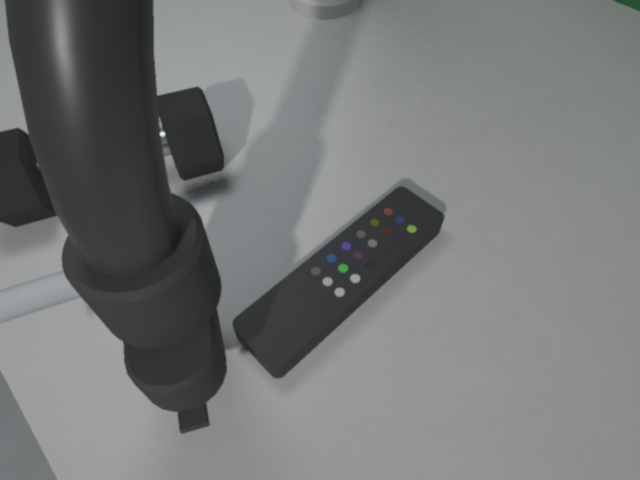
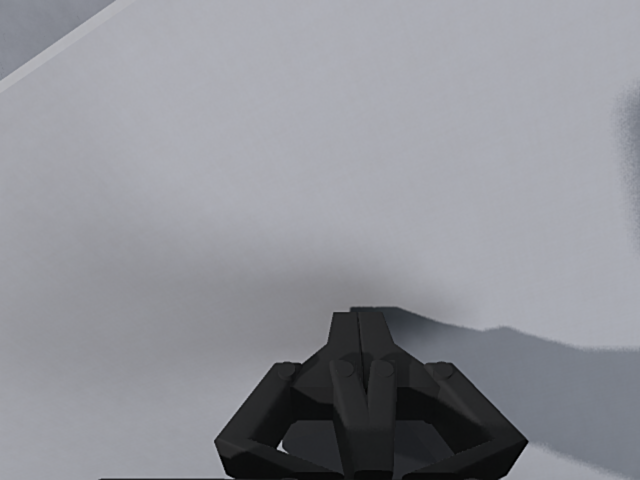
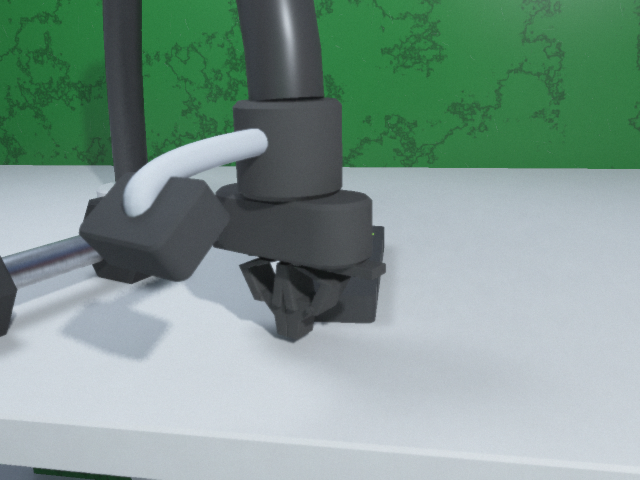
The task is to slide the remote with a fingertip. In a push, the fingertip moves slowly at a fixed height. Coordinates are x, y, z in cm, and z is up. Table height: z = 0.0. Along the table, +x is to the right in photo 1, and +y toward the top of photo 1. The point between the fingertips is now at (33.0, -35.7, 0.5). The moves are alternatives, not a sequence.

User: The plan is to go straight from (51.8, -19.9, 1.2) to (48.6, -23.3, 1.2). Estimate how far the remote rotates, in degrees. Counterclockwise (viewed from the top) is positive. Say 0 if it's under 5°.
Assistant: 0

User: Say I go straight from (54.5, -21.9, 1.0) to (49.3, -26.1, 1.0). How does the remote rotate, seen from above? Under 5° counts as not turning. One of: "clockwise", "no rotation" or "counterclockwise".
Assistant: no rotation

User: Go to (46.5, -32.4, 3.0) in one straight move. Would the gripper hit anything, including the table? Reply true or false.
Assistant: true

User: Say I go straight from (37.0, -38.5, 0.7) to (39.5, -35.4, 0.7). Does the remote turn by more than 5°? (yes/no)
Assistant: no

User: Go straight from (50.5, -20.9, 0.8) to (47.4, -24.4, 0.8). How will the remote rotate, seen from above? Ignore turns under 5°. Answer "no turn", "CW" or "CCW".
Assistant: no turn

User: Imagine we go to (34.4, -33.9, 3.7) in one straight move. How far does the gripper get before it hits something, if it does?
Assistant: All the way
